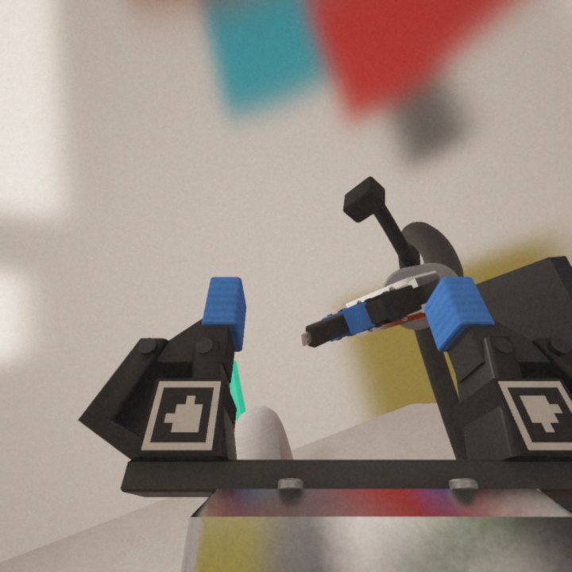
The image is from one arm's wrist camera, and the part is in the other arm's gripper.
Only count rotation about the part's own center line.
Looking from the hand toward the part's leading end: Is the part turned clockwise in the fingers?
No
